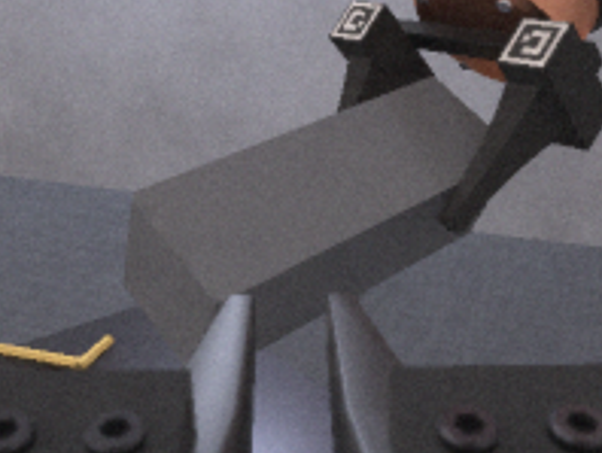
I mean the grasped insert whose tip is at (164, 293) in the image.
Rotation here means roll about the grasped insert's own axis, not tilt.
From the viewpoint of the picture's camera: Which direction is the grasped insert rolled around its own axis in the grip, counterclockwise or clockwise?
Clockwise
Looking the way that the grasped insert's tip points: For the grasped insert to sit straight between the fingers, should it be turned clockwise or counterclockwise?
Clockwise
